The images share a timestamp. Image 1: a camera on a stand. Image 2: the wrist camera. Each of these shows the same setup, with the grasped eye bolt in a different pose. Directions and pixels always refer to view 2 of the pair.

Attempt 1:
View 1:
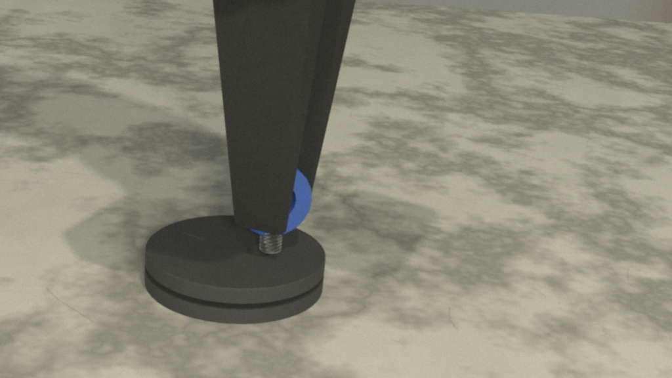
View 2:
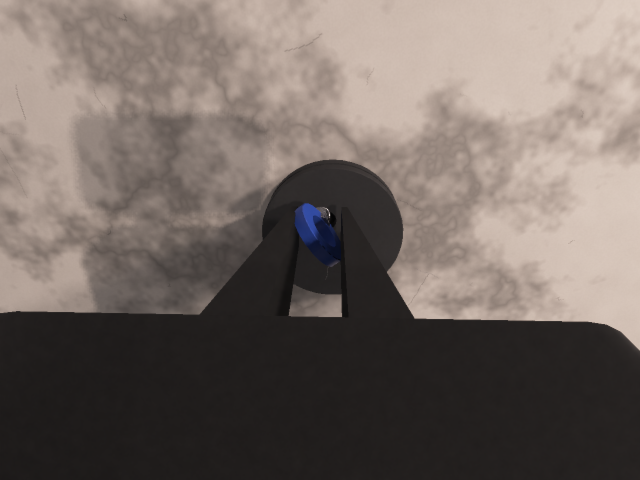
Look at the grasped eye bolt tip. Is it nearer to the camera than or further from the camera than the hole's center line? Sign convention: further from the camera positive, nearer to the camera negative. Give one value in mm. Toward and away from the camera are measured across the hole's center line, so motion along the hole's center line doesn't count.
-2.7
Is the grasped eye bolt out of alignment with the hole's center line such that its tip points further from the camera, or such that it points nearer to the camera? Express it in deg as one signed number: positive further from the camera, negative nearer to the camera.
0

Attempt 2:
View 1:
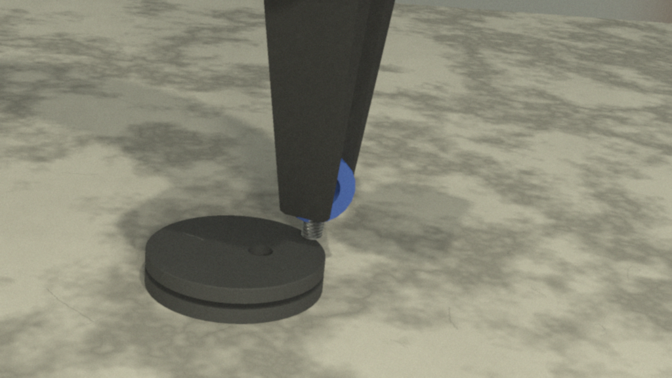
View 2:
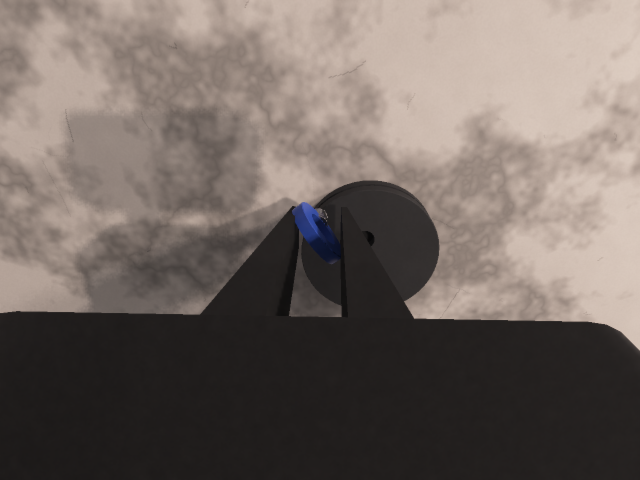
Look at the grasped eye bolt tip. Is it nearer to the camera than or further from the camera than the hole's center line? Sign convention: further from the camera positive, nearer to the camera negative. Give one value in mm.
-12.4
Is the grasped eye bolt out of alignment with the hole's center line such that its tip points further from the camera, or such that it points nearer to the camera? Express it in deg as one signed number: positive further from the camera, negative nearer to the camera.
5

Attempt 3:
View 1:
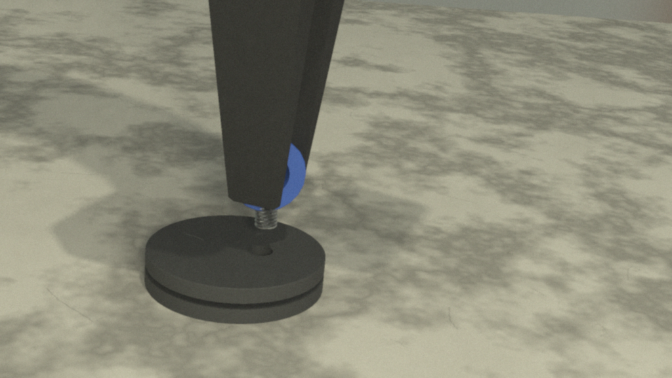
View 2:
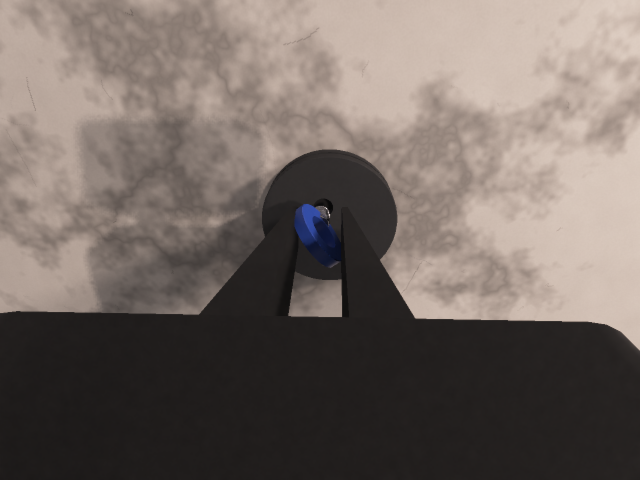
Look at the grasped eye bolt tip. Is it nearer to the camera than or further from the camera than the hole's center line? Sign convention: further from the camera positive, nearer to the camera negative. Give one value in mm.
-0.9
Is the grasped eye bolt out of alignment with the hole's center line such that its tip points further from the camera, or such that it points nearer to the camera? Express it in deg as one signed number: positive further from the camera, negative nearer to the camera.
-2

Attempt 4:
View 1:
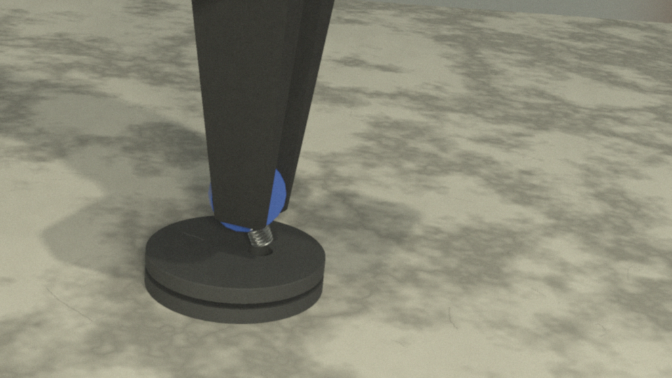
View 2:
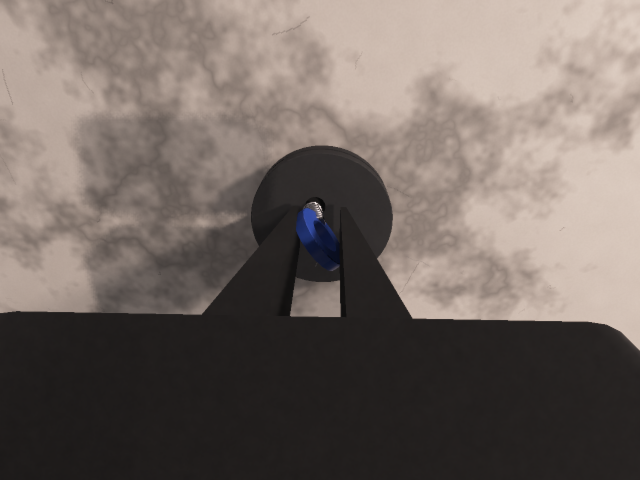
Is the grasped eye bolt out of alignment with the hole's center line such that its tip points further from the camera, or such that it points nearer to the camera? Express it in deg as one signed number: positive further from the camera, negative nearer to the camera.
-14

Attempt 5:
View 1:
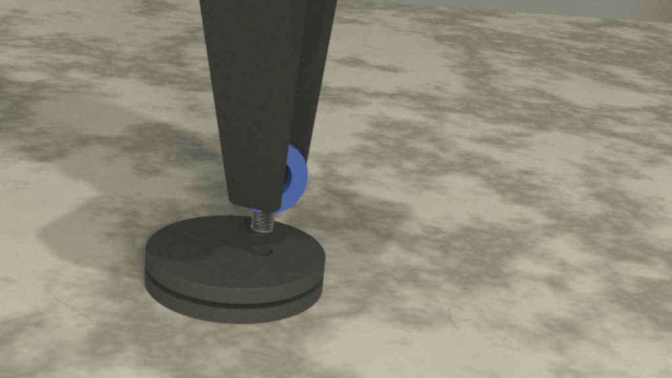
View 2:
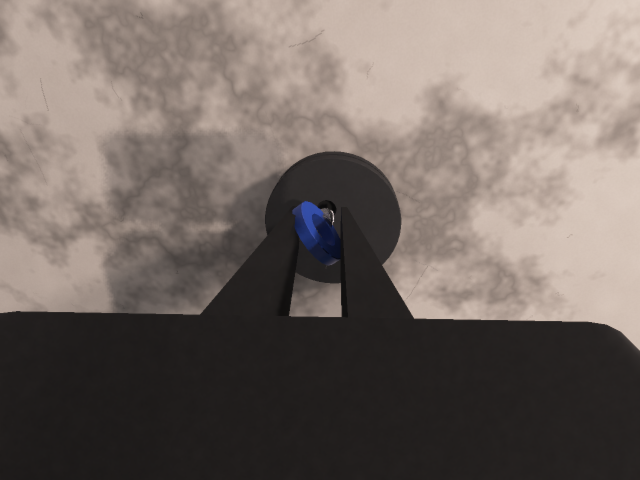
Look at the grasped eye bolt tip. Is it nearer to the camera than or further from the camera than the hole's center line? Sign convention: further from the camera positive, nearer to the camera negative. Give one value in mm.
0.0
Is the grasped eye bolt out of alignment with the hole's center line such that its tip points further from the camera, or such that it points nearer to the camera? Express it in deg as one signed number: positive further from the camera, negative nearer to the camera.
2

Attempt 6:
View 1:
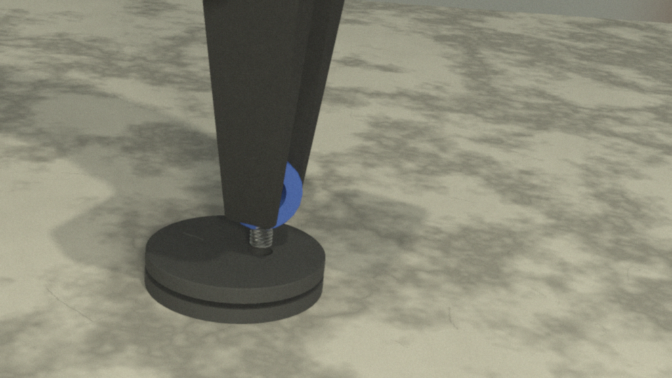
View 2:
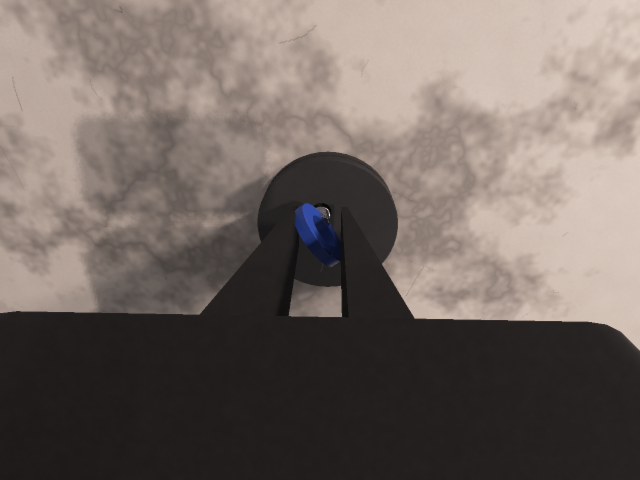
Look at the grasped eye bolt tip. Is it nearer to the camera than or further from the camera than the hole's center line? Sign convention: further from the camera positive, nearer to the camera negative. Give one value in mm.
0.0
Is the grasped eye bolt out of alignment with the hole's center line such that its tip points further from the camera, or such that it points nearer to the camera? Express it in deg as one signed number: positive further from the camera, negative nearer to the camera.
0
